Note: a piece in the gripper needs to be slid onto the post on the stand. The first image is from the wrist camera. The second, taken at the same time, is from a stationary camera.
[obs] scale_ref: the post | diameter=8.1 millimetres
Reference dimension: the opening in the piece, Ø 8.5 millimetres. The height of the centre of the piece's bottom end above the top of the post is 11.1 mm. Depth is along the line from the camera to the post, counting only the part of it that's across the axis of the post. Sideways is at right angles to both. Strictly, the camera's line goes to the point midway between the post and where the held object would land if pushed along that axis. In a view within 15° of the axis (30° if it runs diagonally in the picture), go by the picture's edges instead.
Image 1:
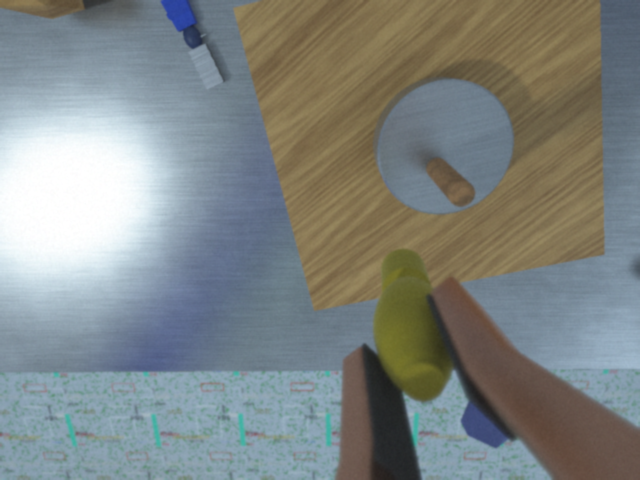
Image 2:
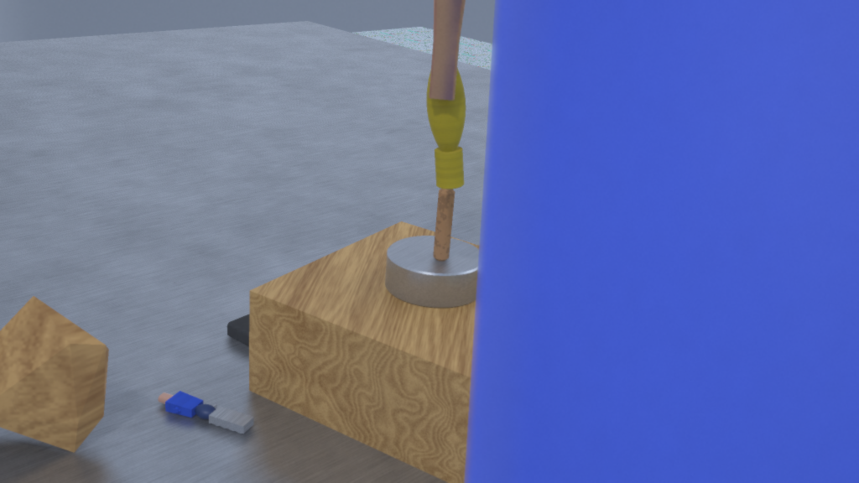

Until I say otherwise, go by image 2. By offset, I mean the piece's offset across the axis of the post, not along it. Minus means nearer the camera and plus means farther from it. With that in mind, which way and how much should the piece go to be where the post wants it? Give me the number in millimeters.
+26.8 mm
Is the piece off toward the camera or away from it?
toward
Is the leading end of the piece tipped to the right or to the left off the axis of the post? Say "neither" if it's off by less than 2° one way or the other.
right
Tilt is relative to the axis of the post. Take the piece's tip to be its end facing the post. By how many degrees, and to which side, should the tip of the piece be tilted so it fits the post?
8° to the left
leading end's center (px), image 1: (402, 269)
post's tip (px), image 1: (463, 195)
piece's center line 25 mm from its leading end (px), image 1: (409, 303)
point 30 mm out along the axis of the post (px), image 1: (496, 230)
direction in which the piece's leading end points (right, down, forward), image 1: [0.11, -0.26, 0.96]
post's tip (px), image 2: (447, 188)
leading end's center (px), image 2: (450, 184)
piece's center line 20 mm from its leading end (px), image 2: (448, 142)
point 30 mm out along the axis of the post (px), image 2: (452, 129)
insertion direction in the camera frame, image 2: [-0.08, 0.92, 0.38]
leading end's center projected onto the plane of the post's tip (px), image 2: (448, 207)
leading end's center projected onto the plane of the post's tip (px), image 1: (397, 254)
